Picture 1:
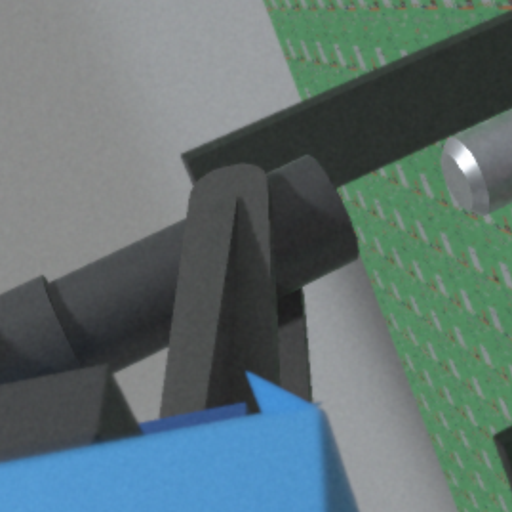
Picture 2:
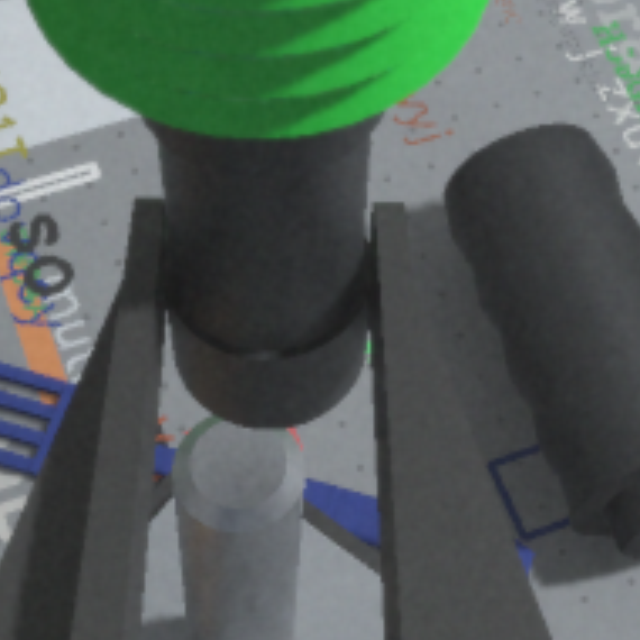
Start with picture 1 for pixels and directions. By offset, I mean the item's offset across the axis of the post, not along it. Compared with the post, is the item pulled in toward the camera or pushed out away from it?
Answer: Pushed out
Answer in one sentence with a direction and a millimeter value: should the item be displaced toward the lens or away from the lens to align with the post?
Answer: It should be displaced 1 mm toward the lens.
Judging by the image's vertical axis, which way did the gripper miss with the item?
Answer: Up
